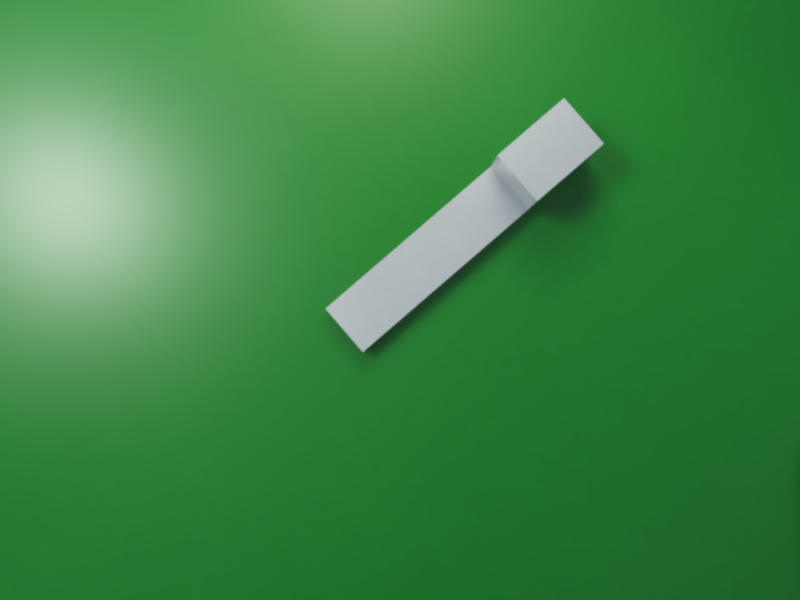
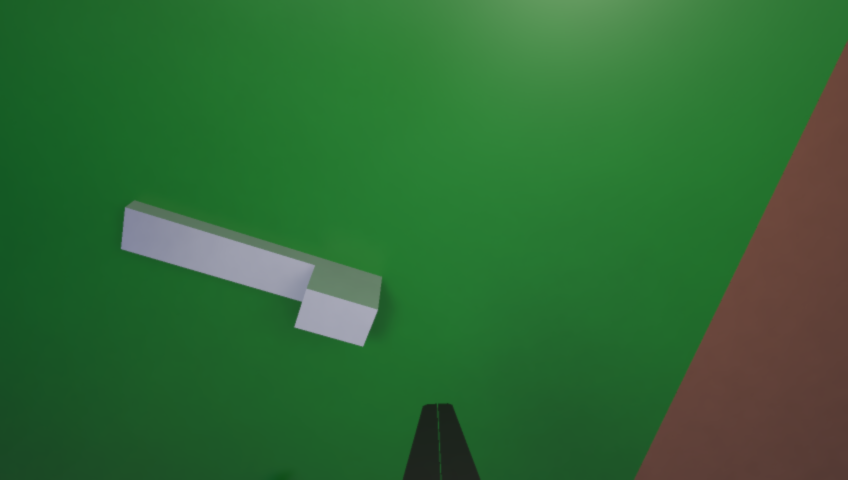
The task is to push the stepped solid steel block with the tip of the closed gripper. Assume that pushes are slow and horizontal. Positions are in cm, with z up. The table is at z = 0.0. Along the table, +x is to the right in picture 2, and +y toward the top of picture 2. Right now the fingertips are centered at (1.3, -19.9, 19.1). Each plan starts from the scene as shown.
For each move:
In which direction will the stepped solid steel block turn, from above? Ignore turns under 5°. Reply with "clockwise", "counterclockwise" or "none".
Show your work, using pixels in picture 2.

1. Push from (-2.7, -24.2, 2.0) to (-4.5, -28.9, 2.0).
Center of mass: (289, 280)
Path: (358, 239) to (335, 304)
Looking along the push, its line passes 3.2 cm left of the center of mass.
Pushing on the left turns it clockwise.
Answer: clockwise

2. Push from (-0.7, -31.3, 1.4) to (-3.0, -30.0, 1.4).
Center of mass: (289, 280)
Path: (396, 327) to (360, 311)
The line of the push goes through the center of mass.
That leaves almost no lever to turn it.
Answer: none

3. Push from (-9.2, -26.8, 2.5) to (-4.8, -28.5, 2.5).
Center of mass: (289, 280)
Path: (254, 281) to (329, 303)
The line of the push goes through the center of mass.
That leaves almost no lever to turn it.
Answer: none

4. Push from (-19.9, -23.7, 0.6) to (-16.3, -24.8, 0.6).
Center of mass: (289, 280)
Path: (79, 222) to (143, 238)
Looking along the push, its line passes 0.1 cm right of the center of mass.
That leaves almost no lever to turn it.
Answer: none

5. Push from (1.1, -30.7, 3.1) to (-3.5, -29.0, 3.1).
Center of mass: (289, 280)
Path: (423, 337) to (349, 315)
The line of the push goes through the center of mass.
That leaves almost no lever to turn it.
Answer: none

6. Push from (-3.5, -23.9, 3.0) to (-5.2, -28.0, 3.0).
Center of mass: (289, 280)
Path: (342, 243) to (320, 302)
Looking along the push, its line passes 2.2 cm left of the center of mass.
Pushing on the left turns it clockwise.
Answer: clockwise

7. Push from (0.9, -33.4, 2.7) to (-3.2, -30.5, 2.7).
Center of mass: (289, 280)
Path: (421, 365) to (356, 331)
The line of the push goes through the center of mass.
That leaves almost no lever to turn it.
Answer: none
